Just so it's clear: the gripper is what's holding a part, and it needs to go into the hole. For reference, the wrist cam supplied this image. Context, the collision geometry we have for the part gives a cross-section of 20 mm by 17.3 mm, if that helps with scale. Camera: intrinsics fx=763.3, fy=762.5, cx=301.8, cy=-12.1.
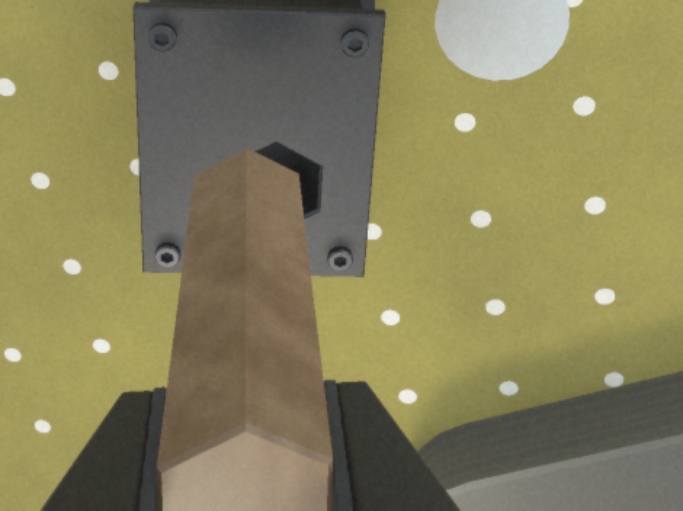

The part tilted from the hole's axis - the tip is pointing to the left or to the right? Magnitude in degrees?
Left, 2.8 deg
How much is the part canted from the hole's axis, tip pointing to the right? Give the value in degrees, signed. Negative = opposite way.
-2.8
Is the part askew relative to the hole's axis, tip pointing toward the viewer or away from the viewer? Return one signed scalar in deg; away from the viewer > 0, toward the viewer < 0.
2.9
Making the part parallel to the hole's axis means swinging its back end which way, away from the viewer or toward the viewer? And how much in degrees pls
Away, 2.9 deg
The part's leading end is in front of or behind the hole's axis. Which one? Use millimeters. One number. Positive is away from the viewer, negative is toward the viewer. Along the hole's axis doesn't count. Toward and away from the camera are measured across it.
-12
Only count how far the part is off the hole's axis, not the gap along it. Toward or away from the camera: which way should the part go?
Away from the camera
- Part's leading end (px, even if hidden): x=246, y=199
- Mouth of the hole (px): x=274, y=188
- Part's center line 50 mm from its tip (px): x=245, y=460
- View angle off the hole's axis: 34.4 deg
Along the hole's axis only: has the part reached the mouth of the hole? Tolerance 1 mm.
No
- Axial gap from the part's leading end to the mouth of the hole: 22 mm
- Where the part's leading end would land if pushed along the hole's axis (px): x=252, y=133
